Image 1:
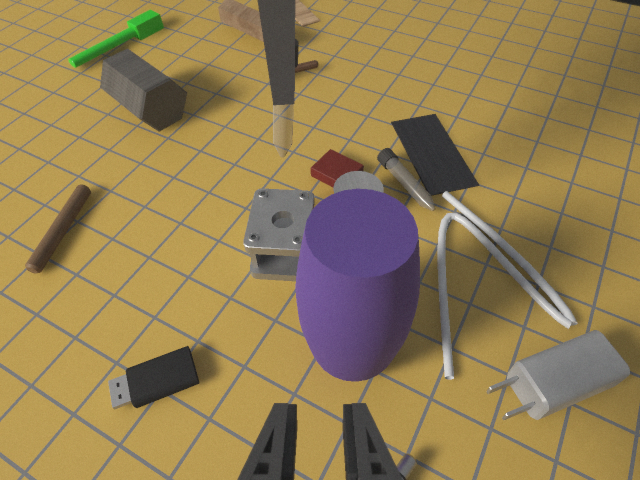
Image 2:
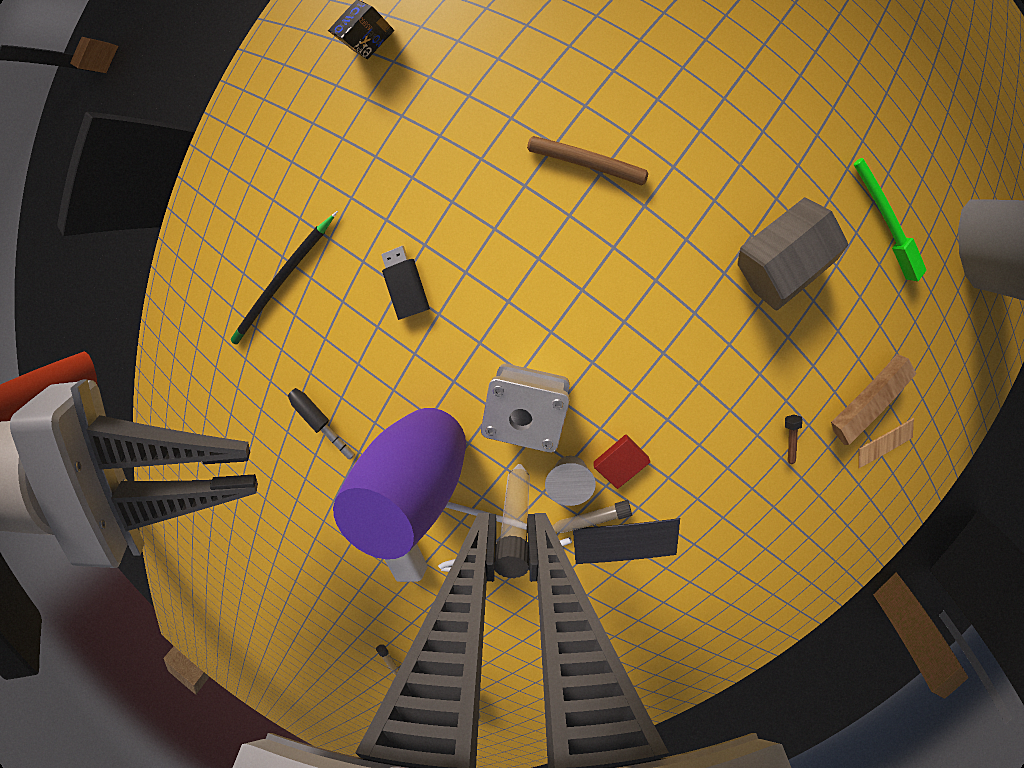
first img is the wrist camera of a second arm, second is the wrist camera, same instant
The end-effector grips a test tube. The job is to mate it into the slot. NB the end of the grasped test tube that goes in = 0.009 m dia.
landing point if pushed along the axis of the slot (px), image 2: (529, 426)
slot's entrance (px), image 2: (520, 419)
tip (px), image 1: (282, 156)

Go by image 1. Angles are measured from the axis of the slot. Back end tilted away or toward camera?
away
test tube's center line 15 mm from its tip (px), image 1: (282, 129)
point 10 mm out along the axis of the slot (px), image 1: (281, 207)
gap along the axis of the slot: 41 mm
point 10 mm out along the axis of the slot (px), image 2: (518, 427)

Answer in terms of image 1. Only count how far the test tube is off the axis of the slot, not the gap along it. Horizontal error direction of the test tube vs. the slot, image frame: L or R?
R
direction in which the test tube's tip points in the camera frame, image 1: [-0.07, 0.67, 0.74]
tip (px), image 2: (519, 466)

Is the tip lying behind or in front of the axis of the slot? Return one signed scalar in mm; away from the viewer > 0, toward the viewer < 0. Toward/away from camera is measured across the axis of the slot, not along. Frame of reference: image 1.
+4

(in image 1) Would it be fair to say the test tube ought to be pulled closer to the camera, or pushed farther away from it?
pulled

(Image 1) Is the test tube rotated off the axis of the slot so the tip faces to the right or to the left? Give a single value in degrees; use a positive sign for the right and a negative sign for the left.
-5.9

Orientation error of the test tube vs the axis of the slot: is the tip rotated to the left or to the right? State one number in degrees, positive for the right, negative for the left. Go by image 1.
-5.9
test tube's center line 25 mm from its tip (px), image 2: (516, 504)
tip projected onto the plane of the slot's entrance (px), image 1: (288, 212)
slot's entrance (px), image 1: (282, 219)

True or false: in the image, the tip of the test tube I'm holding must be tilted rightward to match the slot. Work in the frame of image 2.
True

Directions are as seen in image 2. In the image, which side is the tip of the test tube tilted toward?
Left

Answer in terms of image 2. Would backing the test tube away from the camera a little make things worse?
Yes

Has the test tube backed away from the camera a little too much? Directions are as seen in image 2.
Yes

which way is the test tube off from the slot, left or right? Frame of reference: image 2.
right

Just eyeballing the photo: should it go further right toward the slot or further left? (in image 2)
It should go further left.
